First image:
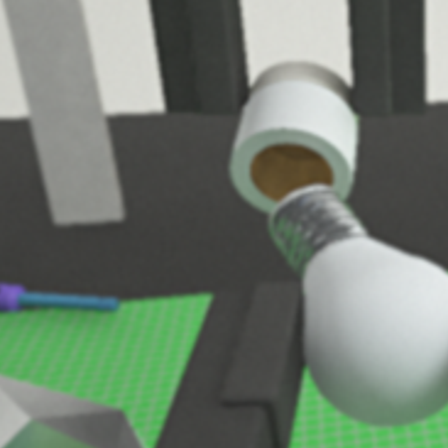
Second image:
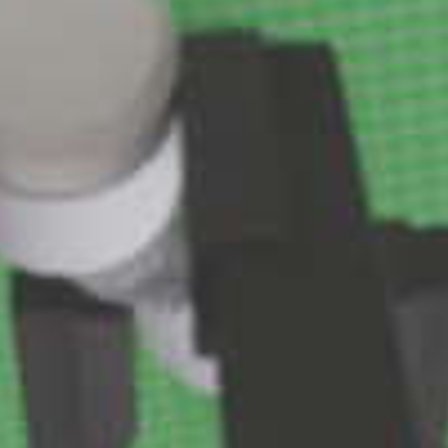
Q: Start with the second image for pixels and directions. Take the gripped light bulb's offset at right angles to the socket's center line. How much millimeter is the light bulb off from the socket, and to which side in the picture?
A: 3 mm to the right
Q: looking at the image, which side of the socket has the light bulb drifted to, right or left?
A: right
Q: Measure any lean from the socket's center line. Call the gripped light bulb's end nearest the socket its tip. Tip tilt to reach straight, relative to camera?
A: 8° away from the camera.
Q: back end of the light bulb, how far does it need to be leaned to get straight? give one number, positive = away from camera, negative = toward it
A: -8°
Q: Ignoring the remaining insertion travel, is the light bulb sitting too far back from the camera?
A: No.
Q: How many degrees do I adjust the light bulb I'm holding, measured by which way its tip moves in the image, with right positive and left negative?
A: 32°
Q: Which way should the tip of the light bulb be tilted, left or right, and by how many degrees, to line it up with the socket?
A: Right, 32 degrees
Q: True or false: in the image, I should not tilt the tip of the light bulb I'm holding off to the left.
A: True
